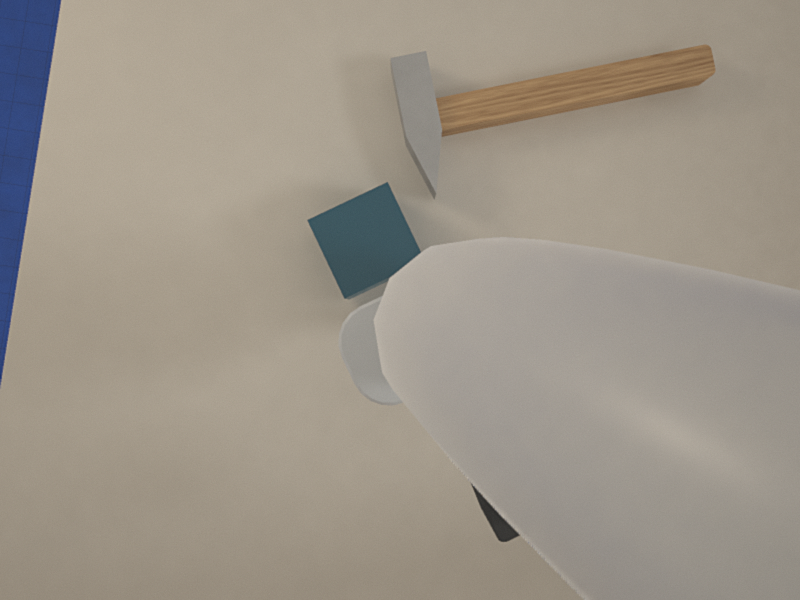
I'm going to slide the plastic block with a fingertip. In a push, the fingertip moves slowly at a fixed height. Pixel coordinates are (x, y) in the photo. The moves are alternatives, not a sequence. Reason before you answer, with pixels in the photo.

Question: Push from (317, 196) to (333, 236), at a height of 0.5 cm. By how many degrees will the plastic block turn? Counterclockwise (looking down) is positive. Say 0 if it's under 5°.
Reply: Center of mass: (367, 243)
Looking along the push, its line passes 2.3 cm right of the center of mass.
Pushing on the right turns it counterclockwise.
Answer: 14

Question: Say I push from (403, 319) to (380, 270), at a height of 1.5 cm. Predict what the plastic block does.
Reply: Center of mass: (367, 243)
The line of the push goes through the center of mass.
That leaves almost no lever to turn it.
Answer: It slides along with almost no turn.

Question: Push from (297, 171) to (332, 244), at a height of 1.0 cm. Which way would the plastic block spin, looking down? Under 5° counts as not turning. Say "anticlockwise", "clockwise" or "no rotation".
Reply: Center of mass: (367, 243)
Looking along the push, its line passes 2.6 cm right of the center of mass.
Pushing on the right turns it counterclockwise.
Answer: anticlockwise

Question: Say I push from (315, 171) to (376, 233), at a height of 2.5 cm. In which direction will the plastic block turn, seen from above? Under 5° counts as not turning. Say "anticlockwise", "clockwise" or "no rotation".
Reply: Center of mass: (367, 243)
Looking along the push, its line passes 1.0 cm left of the center of mass.
Pushing on the left turns it clockwise.
Answer: clockwise

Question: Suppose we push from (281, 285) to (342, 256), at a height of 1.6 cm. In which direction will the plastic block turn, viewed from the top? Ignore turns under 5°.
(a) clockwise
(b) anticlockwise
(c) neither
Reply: Center of mass: (367, 243)
The line of the push goes through the center of mass.
That leaves almost no lever to turn it.
Answer: c

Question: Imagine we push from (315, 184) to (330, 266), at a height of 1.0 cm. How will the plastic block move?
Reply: Center of mass: (367, 243)
Looking along the push, its line passes 3.3 cm right of the center of mass.
Pushing on the right turns it counterclockwise.
Answer: It slides, and turns counterclockwise by about 40° (seen from above).
